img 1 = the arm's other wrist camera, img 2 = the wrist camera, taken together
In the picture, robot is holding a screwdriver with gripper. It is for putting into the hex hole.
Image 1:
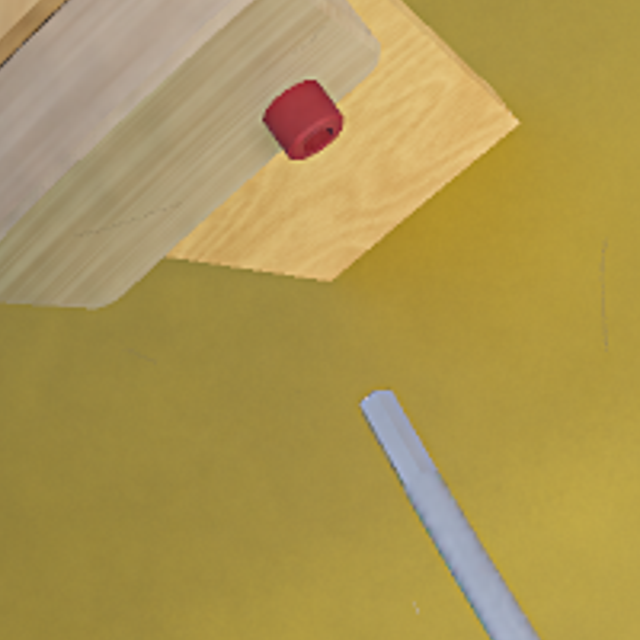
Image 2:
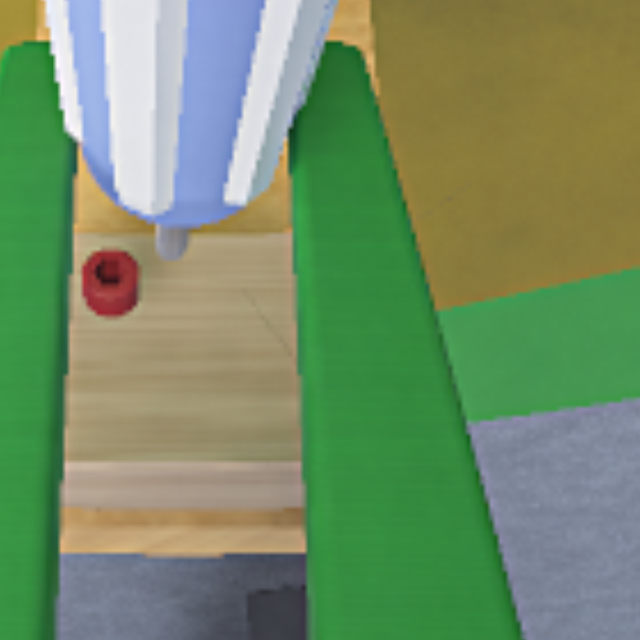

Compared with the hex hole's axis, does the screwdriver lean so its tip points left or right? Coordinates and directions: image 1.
Right

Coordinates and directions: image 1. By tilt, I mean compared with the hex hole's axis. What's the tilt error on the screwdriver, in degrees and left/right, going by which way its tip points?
5.9° right

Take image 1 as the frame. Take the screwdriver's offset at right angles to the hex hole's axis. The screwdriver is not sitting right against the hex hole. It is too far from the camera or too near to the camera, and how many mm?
Too near to the camera, by 11.4 mm.

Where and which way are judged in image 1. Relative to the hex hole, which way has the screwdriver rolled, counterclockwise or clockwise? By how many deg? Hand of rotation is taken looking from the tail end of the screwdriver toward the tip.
Can't tell exactly from this view: probably between 30.0° clockwise and 8.0° counterclockwise. A closer look or another angle would help.

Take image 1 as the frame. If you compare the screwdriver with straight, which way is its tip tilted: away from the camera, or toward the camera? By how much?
Away from the camera, 19.8 degrees

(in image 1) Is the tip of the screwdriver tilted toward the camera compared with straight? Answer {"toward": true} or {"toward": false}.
{"toward": false}
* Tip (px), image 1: [374, 399]
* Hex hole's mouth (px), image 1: [318, 140]
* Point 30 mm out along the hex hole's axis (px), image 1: [479, 354]
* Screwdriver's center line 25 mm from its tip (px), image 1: [502, 617]
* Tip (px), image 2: [171, 245]
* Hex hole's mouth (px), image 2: [110, 271]
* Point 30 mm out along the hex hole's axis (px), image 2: [101, 140]
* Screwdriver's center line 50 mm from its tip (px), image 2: [181, 133]
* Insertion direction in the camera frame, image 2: [0.00, 0.62, 0.79]
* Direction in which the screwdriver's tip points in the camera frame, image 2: [-0.02, 0.30, 0.95]
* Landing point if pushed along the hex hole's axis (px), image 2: [172, 363]
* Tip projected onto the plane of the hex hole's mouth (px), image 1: [211, 171]
